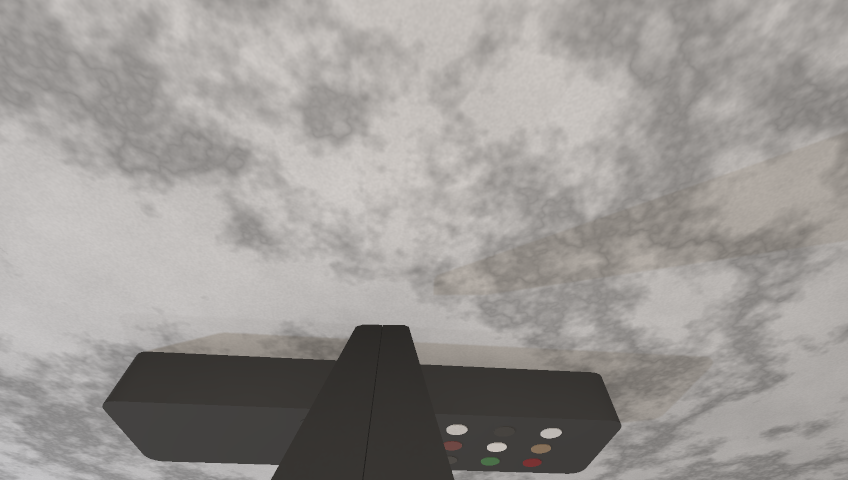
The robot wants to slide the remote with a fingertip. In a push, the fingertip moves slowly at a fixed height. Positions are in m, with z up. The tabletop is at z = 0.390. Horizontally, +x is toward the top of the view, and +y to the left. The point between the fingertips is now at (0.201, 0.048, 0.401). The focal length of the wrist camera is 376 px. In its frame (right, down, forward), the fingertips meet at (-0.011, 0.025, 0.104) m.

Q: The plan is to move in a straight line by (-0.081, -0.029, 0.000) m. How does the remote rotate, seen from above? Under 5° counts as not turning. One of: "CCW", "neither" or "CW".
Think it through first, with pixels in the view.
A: The push goes from (383, 331) to (467, 456).
In the view, it goes mostly down.
The center of mass is at (374, 417). Projected to the push's height, it's at (374, 422).
The push's line passes right of the center of mass.
Pushing down, right of the center of mass, turns it clockwise.
Answer: CW

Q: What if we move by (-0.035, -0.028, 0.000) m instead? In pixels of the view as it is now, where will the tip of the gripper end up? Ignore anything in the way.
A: (474, 397)
